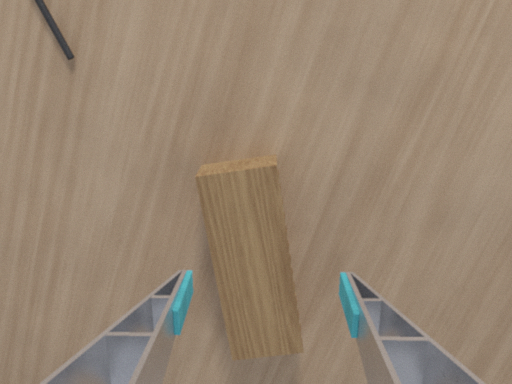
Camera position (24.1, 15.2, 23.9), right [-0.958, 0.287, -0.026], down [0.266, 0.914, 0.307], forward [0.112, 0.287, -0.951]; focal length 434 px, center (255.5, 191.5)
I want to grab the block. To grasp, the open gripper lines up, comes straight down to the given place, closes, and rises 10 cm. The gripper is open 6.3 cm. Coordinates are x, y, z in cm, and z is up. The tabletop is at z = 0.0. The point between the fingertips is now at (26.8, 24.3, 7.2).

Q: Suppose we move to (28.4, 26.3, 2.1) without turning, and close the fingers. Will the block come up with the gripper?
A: Yes
